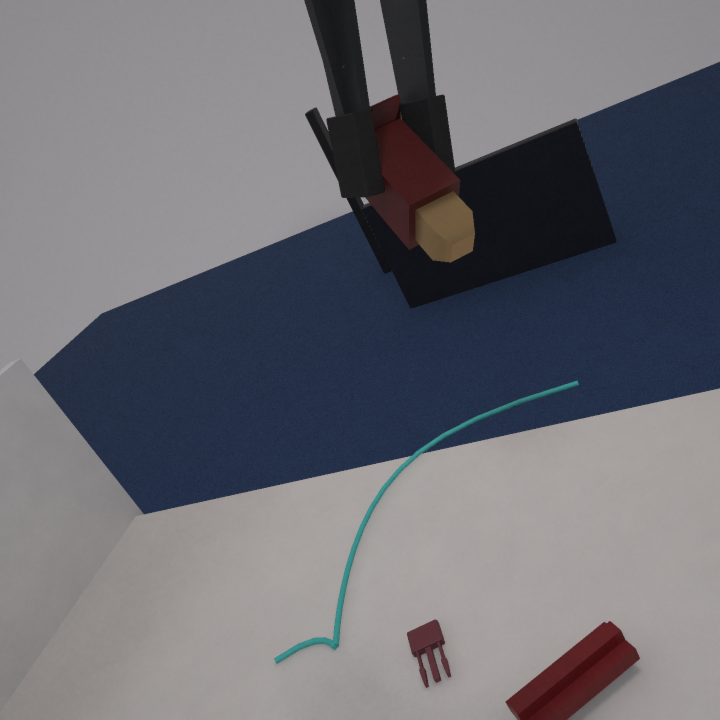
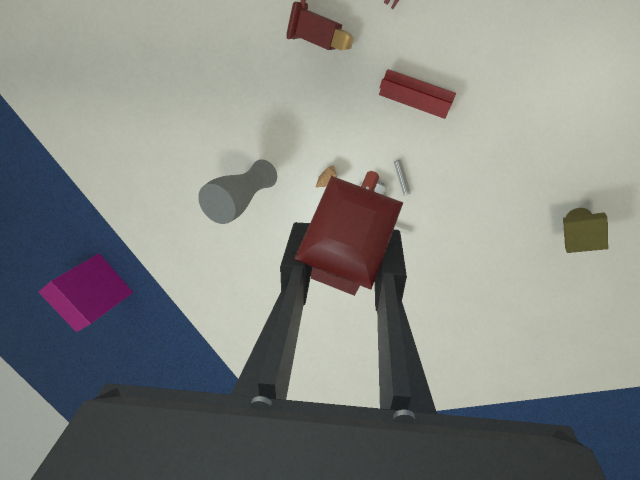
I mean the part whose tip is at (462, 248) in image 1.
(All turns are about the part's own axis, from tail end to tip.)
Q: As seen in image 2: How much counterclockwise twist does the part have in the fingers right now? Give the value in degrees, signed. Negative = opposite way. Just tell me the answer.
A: -16.7
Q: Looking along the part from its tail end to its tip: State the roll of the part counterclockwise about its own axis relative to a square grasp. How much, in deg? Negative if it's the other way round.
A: -16.7
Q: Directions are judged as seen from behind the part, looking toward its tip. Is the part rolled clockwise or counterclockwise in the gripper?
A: clockwise
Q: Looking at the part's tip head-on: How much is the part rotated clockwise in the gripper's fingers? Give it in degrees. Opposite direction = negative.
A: -16.7
